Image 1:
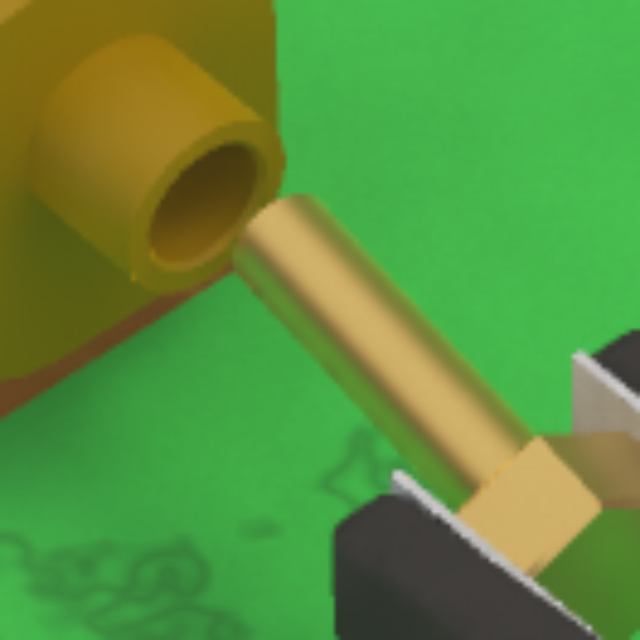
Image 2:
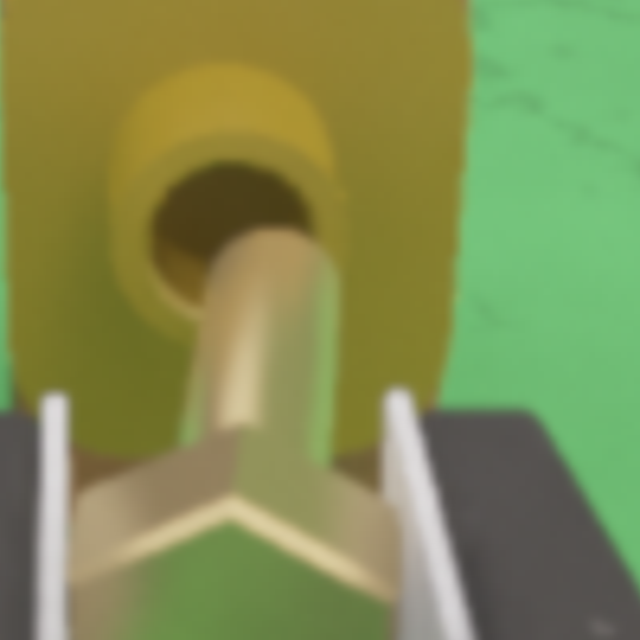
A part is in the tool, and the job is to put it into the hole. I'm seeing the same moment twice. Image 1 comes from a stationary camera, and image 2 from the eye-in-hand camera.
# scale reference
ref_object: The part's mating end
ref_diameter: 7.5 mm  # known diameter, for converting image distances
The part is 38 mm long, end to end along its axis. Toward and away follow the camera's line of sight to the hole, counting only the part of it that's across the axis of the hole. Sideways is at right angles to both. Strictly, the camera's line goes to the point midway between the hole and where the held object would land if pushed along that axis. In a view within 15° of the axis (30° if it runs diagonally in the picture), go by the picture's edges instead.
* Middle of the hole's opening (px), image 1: [207, 206]
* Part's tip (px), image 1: [279, 238]
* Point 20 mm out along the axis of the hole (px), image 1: [401, 369]
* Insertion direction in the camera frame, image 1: [-0.67, -0.51, 0.54]
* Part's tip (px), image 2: [273, 291]
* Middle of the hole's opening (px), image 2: [230, 243]
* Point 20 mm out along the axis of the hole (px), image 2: [252, 404]
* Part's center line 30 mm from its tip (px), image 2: [239, 572]
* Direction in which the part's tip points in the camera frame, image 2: [0.08, -0.54, 0.84]
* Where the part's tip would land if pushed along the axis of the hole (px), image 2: [267, 255]
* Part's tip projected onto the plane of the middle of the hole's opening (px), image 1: [232, 199]
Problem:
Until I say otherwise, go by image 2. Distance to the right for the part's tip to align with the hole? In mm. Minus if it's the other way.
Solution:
-2.0
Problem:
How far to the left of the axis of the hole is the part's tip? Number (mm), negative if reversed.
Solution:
-2.0
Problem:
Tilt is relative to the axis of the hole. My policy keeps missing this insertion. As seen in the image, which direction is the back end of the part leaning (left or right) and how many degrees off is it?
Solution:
Left, 7.0 degrees
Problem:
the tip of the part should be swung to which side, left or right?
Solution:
left
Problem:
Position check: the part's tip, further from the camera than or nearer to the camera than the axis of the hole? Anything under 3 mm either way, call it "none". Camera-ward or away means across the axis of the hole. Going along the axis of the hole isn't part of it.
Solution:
none
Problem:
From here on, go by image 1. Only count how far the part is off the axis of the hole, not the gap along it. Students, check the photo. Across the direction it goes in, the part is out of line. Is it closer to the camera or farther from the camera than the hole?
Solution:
Farther
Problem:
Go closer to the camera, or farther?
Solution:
Closer.
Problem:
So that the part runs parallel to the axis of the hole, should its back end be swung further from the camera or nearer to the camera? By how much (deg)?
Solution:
Further, 3.3 degrees
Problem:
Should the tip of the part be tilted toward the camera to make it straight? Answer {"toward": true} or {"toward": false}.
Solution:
{"toward": true}
